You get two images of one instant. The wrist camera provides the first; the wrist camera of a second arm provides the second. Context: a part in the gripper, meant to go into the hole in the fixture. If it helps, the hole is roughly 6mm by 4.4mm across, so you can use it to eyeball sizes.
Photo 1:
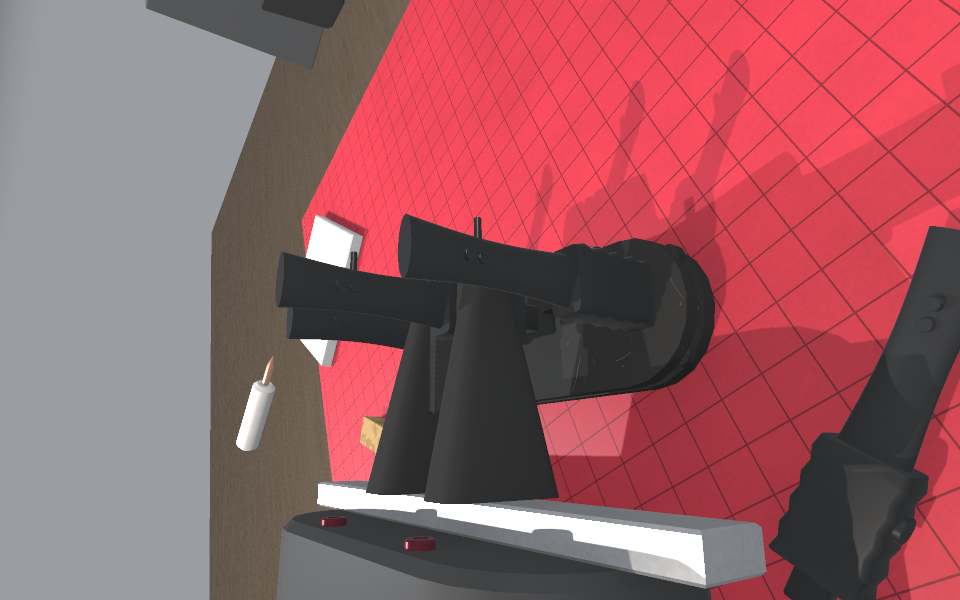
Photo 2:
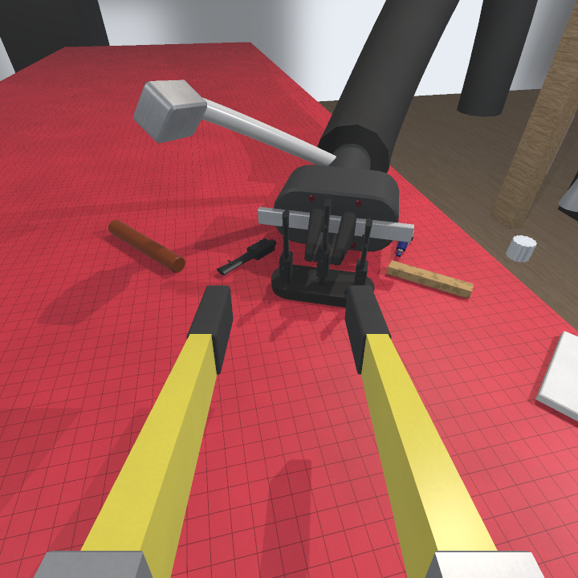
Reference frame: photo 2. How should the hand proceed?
It's lined up and straight, so guide it straight in.

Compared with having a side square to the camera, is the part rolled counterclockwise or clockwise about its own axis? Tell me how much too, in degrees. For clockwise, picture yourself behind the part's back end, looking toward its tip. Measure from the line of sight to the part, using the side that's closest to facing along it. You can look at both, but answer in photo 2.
Unclear from this view: probably between 43° clockwise and 3° counterclockwise. I'd look again from closer, or from another side.

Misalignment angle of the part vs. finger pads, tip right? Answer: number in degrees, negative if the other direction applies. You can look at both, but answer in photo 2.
0
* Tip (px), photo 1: [533, 319]
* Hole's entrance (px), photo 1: [548, 322]
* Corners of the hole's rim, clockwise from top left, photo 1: [542, 311], [554, 307], [556, 332], [543, 336]
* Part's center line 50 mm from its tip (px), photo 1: [322, 285]
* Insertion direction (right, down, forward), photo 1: [0.81, 0.14, 0.56]
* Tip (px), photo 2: [322, 277]
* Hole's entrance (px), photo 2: [321, 282]
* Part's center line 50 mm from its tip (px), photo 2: [327, 213]
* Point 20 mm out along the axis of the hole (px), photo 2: [323, 260]
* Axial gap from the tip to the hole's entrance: 4.8 mm
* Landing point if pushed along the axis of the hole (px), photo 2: [321, 282]
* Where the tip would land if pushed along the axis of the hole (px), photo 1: [548, 322]
